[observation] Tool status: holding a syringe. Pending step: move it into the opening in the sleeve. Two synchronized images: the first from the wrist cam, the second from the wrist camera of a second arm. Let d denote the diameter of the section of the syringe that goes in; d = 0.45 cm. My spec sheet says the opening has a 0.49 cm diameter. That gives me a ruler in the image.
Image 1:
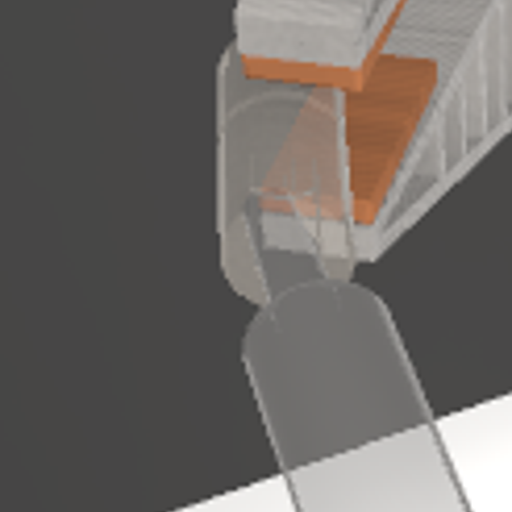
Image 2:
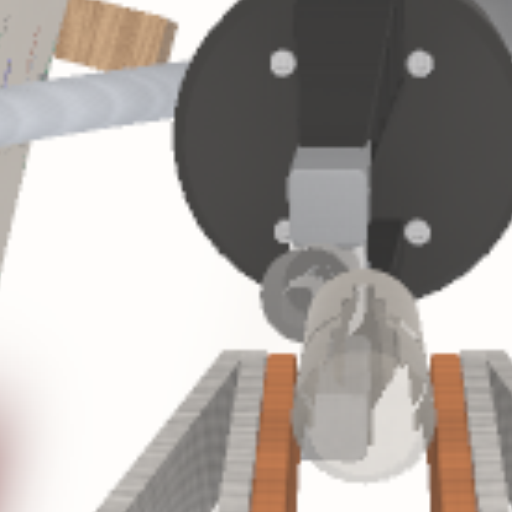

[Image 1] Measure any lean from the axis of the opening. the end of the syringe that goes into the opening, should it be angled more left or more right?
right

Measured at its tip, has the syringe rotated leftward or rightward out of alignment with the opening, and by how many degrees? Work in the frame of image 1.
Leftward, 11°

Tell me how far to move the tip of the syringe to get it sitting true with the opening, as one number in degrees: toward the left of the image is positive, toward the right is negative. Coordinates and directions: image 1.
-11°

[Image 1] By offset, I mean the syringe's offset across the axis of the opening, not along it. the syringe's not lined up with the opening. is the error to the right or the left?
to the left

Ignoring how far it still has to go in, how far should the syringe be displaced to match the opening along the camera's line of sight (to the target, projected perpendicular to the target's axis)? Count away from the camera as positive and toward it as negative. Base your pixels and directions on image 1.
+5.5 mm
